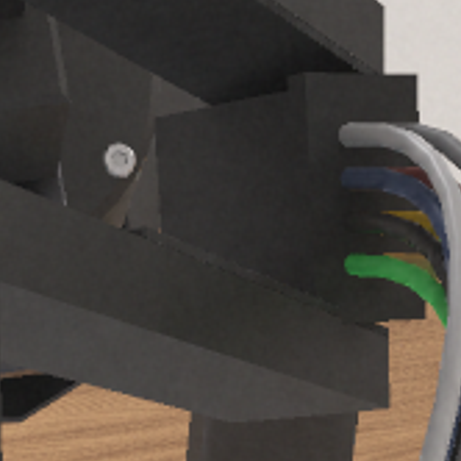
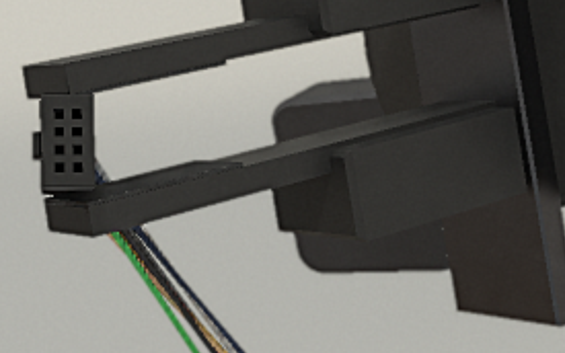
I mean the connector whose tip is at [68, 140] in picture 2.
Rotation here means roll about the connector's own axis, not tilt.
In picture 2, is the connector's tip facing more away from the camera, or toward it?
toward

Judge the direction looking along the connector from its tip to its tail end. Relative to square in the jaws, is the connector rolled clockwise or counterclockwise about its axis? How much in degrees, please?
9° clockwise
